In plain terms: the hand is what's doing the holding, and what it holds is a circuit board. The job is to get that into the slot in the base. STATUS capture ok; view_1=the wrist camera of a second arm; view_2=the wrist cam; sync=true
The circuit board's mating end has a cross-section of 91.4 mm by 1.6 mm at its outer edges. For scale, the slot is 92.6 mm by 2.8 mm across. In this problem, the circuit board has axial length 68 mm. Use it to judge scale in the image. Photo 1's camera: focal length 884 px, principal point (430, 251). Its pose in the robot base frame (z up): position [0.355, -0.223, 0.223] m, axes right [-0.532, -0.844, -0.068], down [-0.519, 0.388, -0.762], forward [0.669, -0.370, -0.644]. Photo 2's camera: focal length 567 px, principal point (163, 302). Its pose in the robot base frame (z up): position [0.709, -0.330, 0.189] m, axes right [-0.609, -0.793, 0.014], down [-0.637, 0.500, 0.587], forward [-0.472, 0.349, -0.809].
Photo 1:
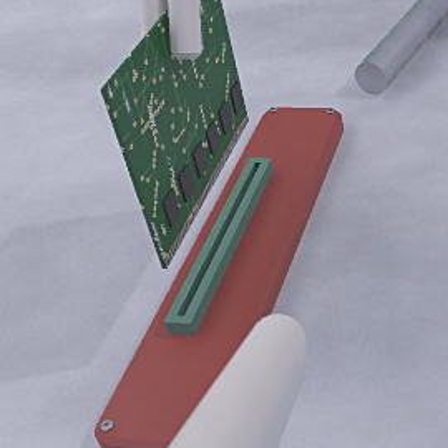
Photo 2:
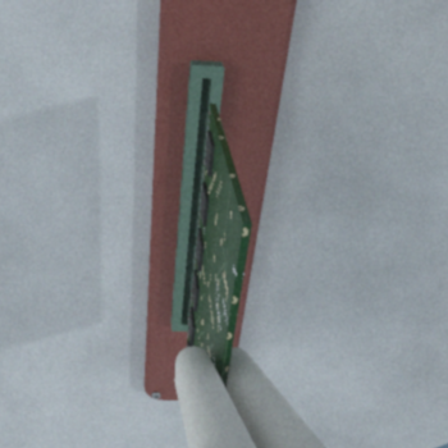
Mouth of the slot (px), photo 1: (223, 231)
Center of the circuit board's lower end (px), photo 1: (210, 187)
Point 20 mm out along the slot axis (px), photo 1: (211, 189)
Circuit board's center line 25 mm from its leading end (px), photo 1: (194, 129)
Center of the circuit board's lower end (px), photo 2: (197, 251)
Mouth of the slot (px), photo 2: (194, 218)
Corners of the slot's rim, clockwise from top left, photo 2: (201, 82), (211, 82), (188, 322), (181, 322)
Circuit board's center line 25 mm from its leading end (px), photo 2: (203, 297)
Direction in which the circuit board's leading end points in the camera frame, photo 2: [-0.02, -0.59, 0.81]
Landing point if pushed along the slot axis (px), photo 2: (194, 219)
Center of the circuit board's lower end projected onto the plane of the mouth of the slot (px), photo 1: (222, 231)
